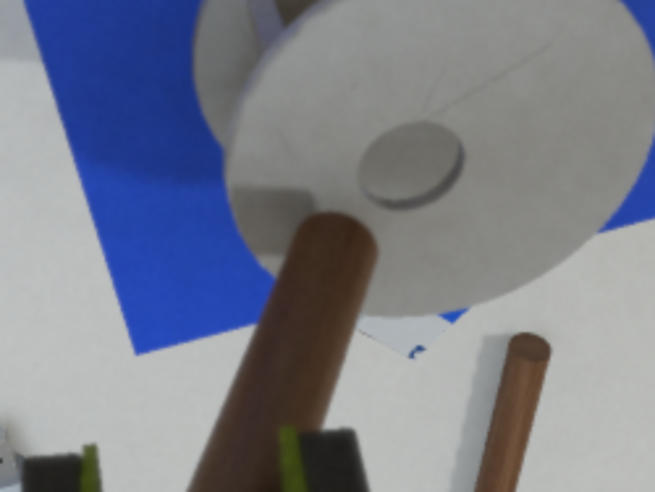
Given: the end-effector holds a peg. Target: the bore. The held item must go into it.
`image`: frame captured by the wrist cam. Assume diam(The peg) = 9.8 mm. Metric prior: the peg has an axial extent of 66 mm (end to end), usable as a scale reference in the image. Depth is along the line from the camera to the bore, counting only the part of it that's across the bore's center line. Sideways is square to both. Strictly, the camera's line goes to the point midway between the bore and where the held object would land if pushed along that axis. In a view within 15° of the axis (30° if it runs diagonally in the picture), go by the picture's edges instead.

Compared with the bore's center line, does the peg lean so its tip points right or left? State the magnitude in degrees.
Right, 23°

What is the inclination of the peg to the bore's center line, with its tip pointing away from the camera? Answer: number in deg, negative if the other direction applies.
14

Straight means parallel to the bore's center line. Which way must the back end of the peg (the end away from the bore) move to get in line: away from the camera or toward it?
Away from the camera

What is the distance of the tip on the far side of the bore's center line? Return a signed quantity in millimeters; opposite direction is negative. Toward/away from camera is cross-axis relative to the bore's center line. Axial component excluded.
3.5

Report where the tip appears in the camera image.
(335, 247)

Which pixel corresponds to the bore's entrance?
(411, 167)

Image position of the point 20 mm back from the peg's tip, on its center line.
(294, 358)

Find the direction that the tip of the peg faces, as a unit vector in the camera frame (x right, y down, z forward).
[0.29, -0.47, 0.83]

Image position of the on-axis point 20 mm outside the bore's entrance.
(466, 282)

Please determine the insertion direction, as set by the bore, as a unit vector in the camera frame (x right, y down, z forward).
[-0.16, -0.54, 0.82]

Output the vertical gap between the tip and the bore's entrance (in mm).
3.8 mm

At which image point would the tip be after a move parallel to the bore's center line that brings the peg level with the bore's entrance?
(328, 226)

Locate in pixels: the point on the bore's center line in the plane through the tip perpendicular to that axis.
(420, 187)

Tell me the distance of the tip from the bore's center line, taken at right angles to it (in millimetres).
12.0 mm
